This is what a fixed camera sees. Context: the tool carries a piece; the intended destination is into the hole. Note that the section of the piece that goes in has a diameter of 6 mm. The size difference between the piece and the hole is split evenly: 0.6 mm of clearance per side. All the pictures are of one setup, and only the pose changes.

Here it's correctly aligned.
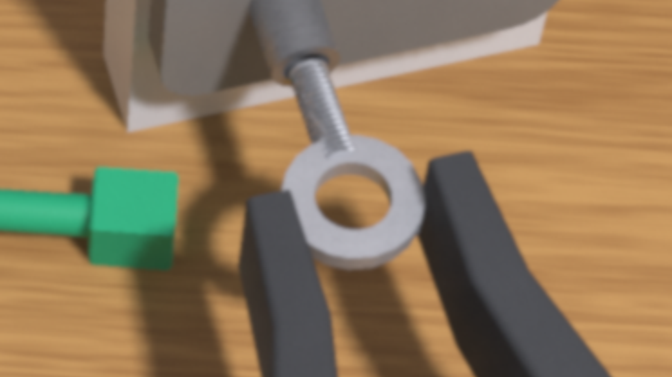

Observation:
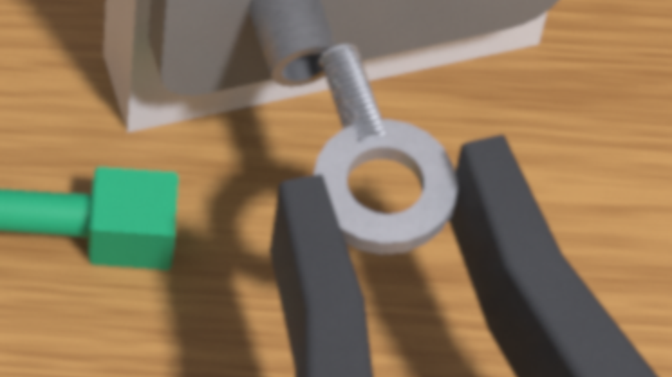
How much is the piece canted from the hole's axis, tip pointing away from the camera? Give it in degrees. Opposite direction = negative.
0

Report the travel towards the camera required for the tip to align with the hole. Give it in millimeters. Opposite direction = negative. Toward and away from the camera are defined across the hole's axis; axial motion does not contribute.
-0.5

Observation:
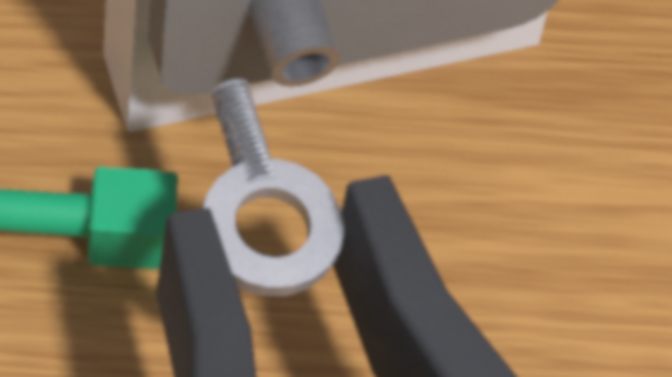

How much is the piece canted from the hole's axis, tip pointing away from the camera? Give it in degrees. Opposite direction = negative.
-5

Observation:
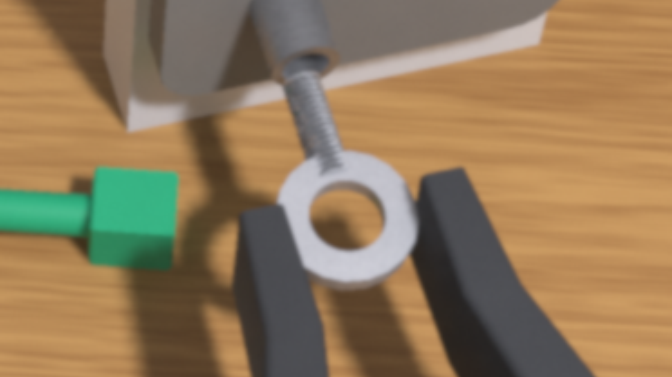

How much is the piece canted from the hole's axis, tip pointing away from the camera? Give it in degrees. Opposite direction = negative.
-6

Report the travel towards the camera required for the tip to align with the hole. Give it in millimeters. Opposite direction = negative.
-1.0

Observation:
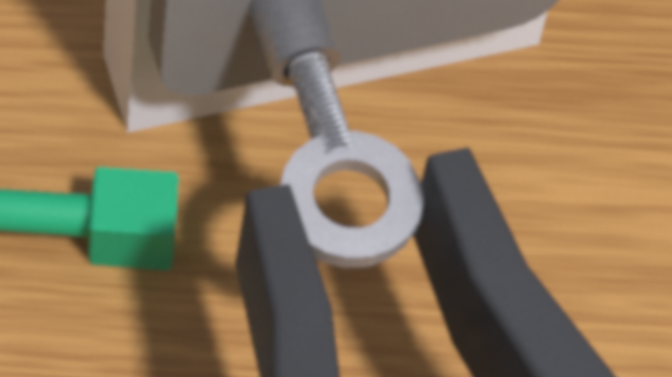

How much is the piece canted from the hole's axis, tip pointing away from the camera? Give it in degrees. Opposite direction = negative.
-3

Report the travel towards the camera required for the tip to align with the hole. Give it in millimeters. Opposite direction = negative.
-1.6

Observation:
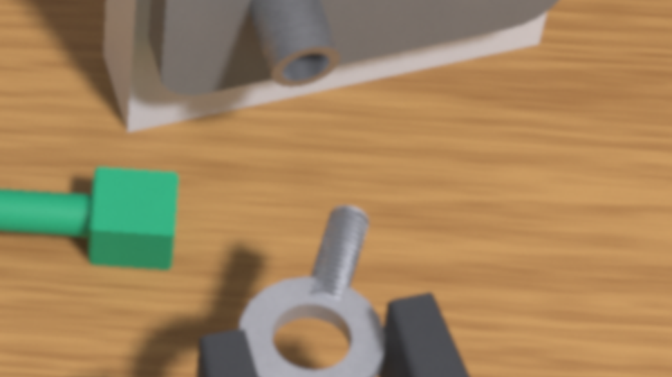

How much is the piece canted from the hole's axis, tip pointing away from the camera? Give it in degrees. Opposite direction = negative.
15

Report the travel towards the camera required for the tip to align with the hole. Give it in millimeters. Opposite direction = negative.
0.8

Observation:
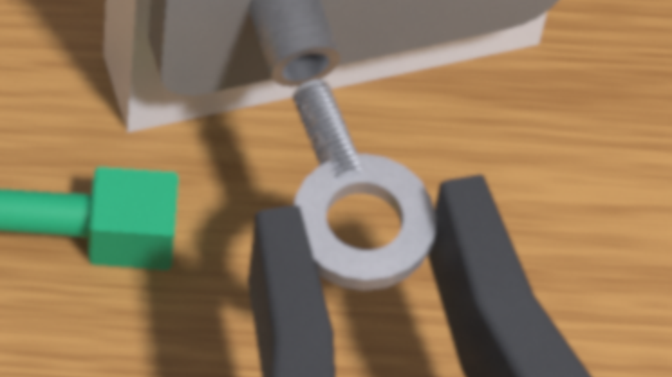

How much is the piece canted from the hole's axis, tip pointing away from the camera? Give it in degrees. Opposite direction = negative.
-2

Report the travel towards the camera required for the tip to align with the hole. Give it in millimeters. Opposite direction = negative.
1.5

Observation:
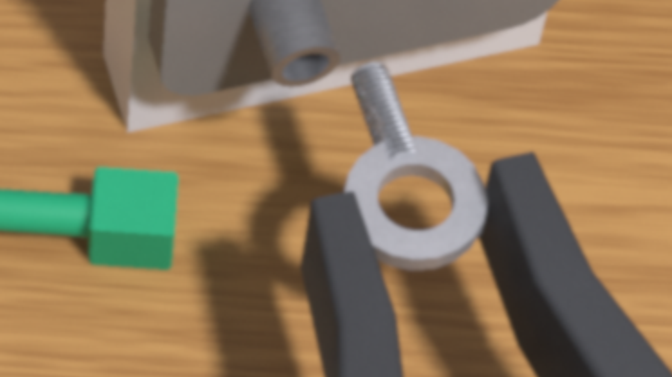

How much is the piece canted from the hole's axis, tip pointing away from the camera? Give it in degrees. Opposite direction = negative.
0

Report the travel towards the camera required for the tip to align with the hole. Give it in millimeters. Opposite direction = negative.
5.0
